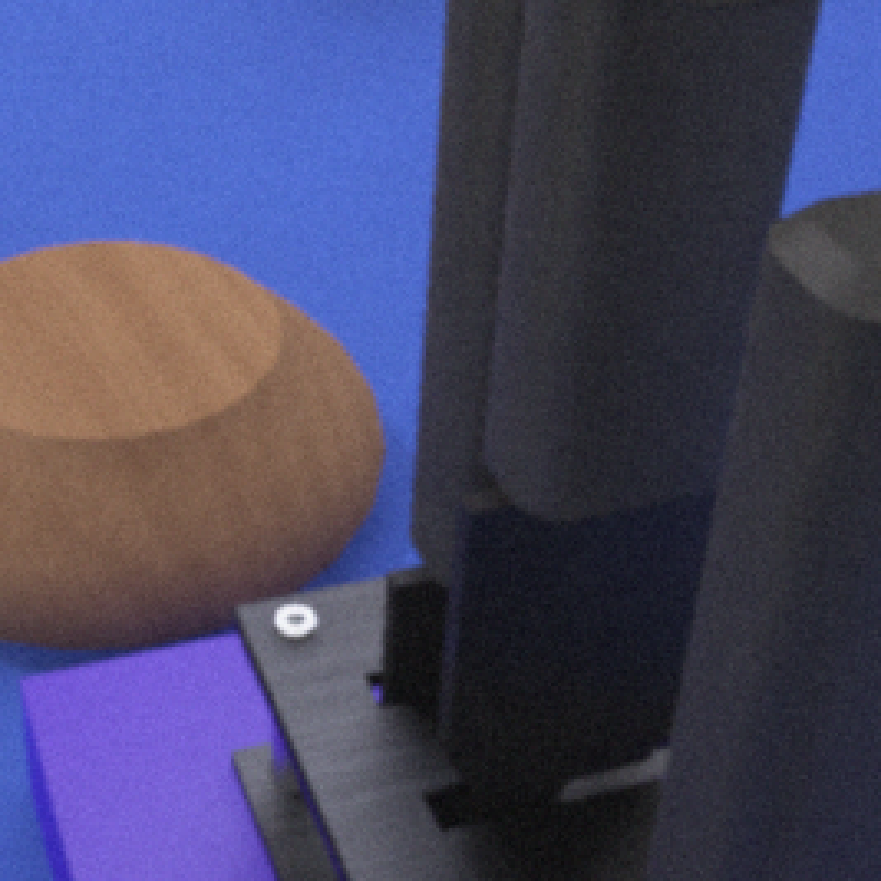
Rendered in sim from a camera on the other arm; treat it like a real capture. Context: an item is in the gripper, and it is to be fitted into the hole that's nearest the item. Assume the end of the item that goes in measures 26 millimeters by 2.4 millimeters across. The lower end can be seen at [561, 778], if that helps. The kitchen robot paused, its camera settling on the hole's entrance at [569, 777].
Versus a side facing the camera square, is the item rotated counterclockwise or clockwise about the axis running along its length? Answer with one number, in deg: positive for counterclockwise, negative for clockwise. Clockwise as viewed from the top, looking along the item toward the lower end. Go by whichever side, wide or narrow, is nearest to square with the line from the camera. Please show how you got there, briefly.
Across its lower end, its midline runs from [477, 799] to [643, 758]
Square to the camera, that would run from [471, 762] to [653, 794]
So it's rolled about 31° counterclockwise
So: 31
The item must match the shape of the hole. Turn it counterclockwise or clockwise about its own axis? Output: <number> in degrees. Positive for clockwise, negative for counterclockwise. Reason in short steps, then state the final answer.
Across its lower end, its midline runs from [477, 799] to [643, 758]
Matched to the hole, that would run from [477, 799] to [643, 758]
So it's rolled about 0°
So: 0
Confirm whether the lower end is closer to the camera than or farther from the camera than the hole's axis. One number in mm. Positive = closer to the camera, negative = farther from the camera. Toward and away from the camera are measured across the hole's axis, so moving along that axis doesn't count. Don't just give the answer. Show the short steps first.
Lower end at [561, 778], hole at [569, 777]
Gap along the axis ≈ 0.2 mm
Pushed straight in, it lands at [561, 779]
Its miss has a component of 3.2 px closer to the camera
Scale that way ≈ 7.75 px/mm
Offset = 3.2 / 7.75 = 0.4 mm
So: 0.4
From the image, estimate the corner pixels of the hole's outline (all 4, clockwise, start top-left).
[424, 793], [688, 728], [710, 762], [442, 829]
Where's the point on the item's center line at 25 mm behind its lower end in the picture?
[590, 581]
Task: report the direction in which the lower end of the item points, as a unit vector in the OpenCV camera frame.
[-0.04, 0.84, 0.55]
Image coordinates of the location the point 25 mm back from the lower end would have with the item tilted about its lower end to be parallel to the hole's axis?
[590, 581]
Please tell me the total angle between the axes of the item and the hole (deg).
0
